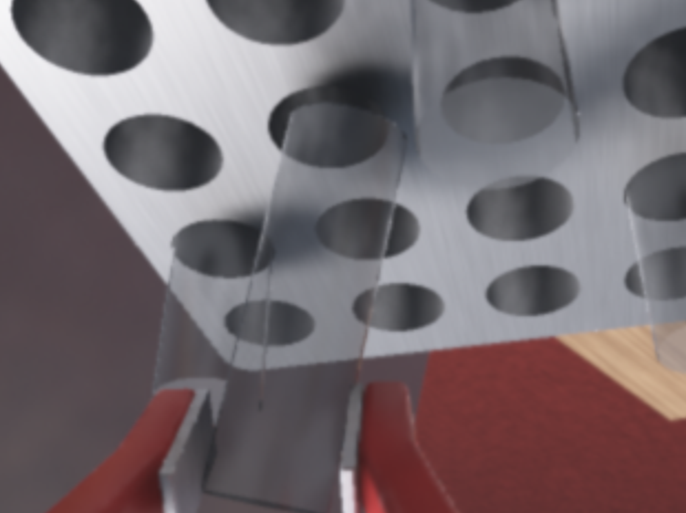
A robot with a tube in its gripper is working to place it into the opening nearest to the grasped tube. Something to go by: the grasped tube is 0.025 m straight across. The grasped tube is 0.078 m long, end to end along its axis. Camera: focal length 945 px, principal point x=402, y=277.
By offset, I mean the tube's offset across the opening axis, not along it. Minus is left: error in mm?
4.7 mm
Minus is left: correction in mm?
-4.7 mm
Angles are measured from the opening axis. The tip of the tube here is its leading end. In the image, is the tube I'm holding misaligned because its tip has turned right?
Yes
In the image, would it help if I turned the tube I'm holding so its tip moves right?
No
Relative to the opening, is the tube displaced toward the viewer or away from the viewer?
Toward the viewer
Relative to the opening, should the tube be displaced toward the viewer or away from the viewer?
Away from the viewer
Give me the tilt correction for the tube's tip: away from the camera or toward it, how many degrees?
Away from the camera, 22°
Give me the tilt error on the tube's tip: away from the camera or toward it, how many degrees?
Toward the camera, 22°
